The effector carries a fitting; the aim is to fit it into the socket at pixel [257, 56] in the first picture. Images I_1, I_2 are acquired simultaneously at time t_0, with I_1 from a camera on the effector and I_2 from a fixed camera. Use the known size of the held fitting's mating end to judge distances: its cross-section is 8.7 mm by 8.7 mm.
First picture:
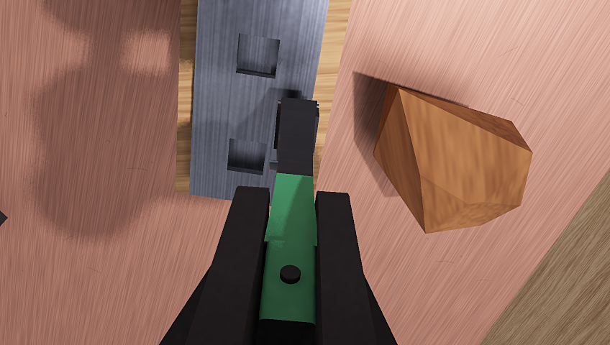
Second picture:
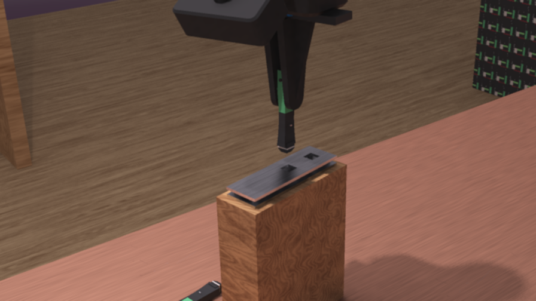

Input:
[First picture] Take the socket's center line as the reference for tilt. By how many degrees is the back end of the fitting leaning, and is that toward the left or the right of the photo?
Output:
2°, toward the right.

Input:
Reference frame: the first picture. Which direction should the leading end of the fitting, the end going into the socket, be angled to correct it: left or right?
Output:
right

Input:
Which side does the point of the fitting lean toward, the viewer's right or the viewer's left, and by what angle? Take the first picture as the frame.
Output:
The viewer's left, 2°

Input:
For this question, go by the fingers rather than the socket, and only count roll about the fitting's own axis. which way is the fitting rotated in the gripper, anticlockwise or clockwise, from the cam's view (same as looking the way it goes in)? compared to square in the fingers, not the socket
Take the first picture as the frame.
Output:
clockwise

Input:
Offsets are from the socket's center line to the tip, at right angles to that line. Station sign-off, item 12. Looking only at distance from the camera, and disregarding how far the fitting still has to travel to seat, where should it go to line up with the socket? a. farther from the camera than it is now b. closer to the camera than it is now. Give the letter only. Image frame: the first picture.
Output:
b

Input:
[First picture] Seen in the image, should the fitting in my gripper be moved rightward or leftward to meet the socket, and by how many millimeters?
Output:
Leftward, 11.3 mm

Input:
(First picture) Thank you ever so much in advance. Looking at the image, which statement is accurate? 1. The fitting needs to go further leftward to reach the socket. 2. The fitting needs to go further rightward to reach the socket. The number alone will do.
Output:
1

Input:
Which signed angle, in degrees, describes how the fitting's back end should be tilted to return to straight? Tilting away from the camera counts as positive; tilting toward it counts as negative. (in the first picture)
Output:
-3°

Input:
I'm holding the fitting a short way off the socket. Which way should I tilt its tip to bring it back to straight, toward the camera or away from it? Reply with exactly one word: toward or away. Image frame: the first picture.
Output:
away
